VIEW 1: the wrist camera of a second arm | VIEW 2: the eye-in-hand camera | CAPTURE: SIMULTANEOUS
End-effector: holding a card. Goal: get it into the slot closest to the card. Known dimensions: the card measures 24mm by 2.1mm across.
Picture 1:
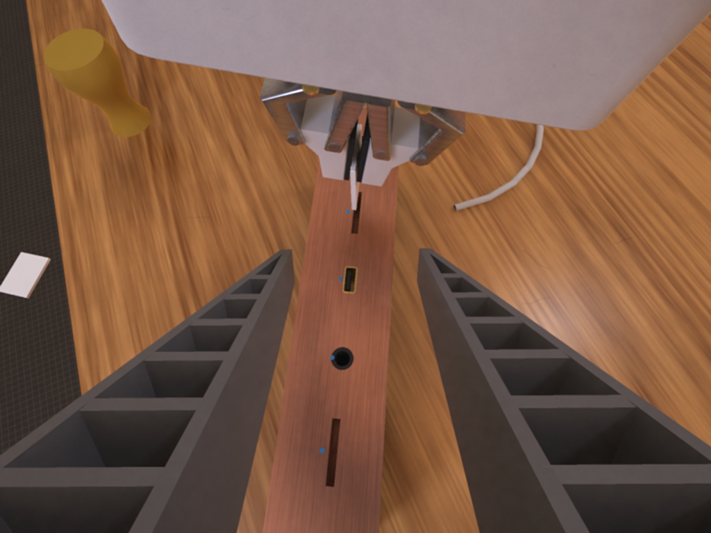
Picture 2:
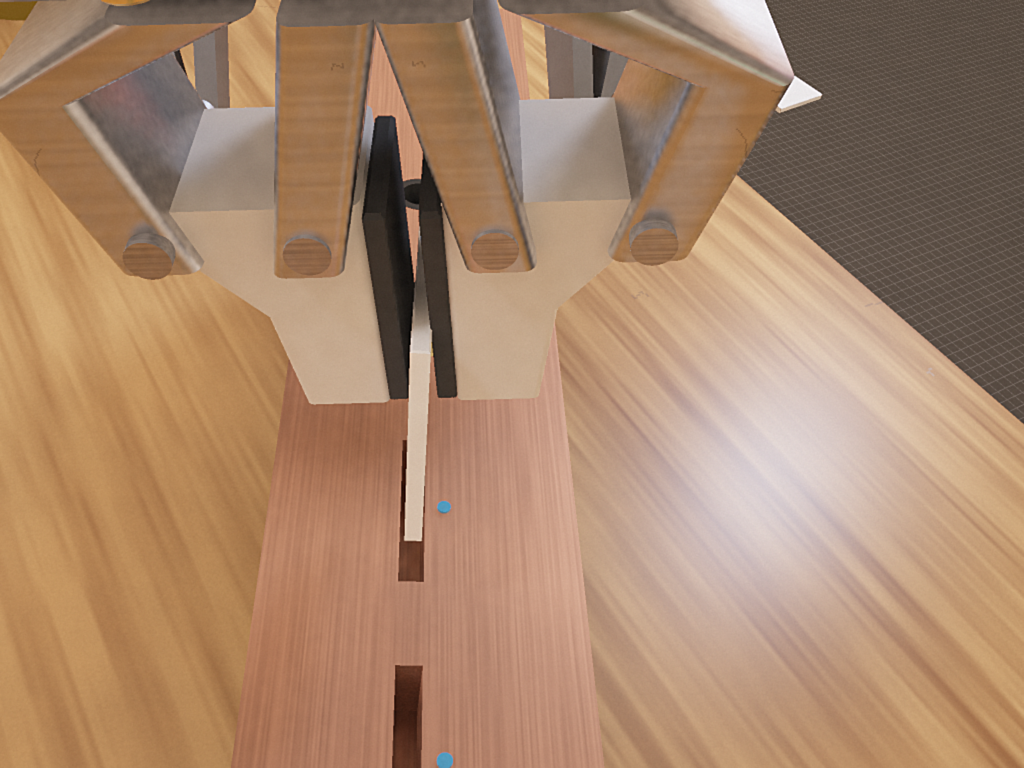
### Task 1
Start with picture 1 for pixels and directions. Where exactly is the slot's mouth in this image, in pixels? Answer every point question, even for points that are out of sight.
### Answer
[356, 212]
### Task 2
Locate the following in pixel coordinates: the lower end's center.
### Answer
[356, 188]
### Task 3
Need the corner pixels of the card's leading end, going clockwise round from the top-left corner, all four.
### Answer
[357, 168], [361, 168], [356, 210], [351, 209]
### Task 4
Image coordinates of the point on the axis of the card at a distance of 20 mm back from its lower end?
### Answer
[356, 164]
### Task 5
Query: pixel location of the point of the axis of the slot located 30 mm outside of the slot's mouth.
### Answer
[354, 178]
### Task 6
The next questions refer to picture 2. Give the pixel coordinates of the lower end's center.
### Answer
[417, 468]
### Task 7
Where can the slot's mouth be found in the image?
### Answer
[412, 506]
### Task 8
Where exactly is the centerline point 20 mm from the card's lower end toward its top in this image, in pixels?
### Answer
[421, 358]
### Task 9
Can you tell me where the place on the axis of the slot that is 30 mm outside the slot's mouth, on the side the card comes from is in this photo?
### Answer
[425, 362]
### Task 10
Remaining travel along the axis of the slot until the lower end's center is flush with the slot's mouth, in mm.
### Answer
15 mm
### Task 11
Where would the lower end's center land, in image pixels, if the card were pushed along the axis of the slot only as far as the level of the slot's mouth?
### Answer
[411, 533]
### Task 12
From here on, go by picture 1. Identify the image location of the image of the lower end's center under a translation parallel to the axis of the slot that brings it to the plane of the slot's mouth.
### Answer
[357, 204]
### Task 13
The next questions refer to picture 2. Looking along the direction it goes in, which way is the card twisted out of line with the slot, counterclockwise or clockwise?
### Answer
It's twisted 2° clockwise out of line.
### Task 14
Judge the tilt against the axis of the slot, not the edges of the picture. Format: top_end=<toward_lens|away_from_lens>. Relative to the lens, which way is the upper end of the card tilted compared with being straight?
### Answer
top_end=away_from_lens
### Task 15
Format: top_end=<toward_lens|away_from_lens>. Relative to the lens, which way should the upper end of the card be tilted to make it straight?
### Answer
top_end=toward_lens
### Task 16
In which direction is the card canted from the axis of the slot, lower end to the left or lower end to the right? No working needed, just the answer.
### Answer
right
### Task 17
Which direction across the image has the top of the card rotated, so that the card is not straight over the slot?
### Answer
Left
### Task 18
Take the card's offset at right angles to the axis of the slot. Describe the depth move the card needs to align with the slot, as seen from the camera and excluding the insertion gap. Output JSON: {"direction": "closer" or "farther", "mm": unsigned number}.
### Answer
{"direction": "farther", "mm": 5}
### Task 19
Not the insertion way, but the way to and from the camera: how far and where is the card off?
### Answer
5 mm too close to the camera
